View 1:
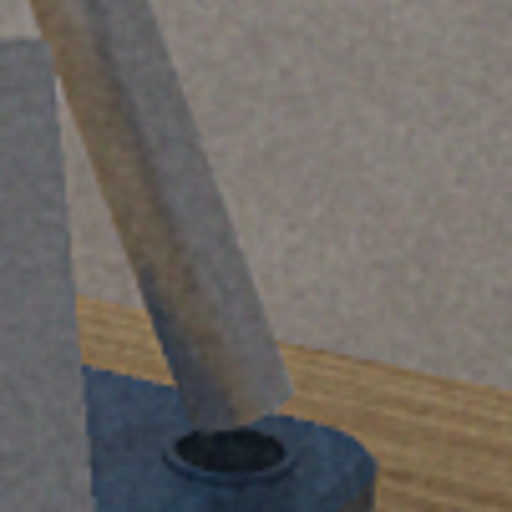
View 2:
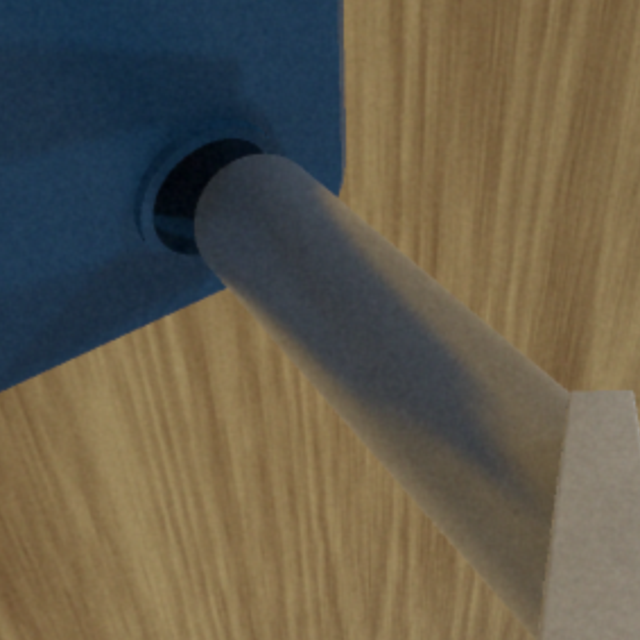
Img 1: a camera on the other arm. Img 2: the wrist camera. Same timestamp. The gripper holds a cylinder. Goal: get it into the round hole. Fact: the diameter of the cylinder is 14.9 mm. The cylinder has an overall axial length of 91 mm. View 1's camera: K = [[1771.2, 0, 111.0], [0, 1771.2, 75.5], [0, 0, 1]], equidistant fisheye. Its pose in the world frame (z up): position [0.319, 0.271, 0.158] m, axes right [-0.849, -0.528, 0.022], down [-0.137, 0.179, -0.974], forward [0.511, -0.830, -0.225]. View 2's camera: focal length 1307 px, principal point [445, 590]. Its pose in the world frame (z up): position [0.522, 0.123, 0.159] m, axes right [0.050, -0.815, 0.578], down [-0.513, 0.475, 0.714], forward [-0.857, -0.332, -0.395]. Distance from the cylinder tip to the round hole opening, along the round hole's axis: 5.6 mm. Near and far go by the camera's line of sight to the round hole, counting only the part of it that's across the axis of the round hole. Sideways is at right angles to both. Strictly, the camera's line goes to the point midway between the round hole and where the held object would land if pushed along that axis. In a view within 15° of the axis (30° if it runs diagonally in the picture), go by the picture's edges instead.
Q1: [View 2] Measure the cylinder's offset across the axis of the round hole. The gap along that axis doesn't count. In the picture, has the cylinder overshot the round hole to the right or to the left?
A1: It has overshot to the right.

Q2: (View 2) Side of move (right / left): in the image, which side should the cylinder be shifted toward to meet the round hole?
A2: Left

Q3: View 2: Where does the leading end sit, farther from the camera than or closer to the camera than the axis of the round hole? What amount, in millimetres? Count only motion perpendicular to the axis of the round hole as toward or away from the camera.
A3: 1.3 mm farther

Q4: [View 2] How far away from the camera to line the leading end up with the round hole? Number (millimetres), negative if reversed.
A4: -1.3

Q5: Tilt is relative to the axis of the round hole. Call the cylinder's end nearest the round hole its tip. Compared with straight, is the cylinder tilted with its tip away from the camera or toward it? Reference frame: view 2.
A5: It's tilted with its tip away from the camera.

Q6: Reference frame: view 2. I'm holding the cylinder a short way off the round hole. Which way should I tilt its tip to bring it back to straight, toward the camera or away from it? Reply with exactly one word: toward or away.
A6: toward
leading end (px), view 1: [242, 406]
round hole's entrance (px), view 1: [230, 450]
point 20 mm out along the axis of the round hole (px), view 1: [237, 312]
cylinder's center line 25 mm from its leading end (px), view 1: [179, 239]
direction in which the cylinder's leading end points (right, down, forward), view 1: [0.35, 0.93, 0.13]
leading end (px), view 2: [259, 222]
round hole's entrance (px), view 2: [213, 198]
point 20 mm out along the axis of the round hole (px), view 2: [310, 313]
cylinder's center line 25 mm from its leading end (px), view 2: [349, 310]
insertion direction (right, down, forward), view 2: [-0.58, -0.71, 0.39]
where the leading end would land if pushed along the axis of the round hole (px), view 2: [233, 191]
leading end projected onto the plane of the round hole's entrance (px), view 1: [240, 443]

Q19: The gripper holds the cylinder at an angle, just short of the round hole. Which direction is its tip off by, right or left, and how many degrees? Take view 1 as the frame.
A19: Right, 22 degrees

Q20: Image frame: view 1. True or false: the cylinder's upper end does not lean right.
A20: true

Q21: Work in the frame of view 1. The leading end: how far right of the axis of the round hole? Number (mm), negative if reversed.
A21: 1.3

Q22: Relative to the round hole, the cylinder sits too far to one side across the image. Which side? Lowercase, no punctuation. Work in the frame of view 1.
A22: right
